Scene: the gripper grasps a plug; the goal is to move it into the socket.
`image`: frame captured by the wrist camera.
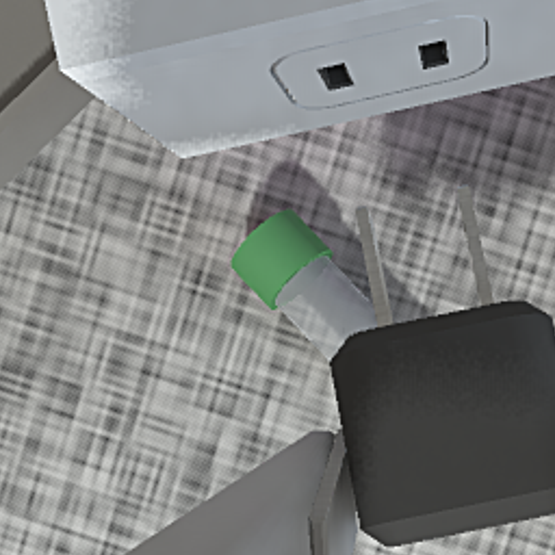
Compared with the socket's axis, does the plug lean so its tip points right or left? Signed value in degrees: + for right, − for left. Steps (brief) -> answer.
Tip at [413, 204]
30 mm back along its center line: [461, 437]
If it were straight, that would be at [463, 438]
The difference has a component of 1.7 px left
At about 8.09 px/mm, that's 1.7 / 8.09 = 0.2 mm
Its tail end leans asin(0.2 / 30) = 0° that way
=> 0

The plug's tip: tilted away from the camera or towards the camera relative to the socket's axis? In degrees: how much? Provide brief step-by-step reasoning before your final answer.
If it were straight, the plug would be seen about 78° from end-on
It's seen about 69° from end-on
Its tail end leans 78 - 69 = 9° towards the camera, so its tip points away from the camera
=> away, 9 degrees

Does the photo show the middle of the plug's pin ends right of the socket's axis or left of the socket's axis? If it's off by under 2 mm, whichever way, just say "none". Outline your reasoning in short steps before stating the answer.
Tip at [413, 204], socket at [385, 66]
Gap along the axis ≈ 18.1 mm
Pushed straight in, it lands at [383, 61]
Its miss has a component of 0.3 px left
Scale that way ≈ 7.96 px/mm
Offset = 0.3 / 7.96 = 0.0 mm
=> none

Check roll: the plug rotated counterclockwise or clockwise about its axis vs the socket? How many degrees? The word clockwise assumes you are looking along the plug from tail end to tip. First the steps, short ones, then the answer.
Across its tip, its midline runs from [358, 216] to [469, 193]
Matched to the socket, that would run from [358, 216] to [469, 192]
So it's rolled about 2° clockwise
=> clockwise, 2 degrees

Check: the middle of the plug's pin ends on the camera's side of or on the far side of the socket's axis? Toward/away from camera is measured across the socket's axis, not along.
camera's side
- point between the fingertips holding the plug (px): [466, 481]
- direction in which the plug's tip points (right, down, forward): [-0.20, -0.97, 0.13]
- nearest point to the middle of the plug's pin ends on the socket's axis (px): [414, 207]
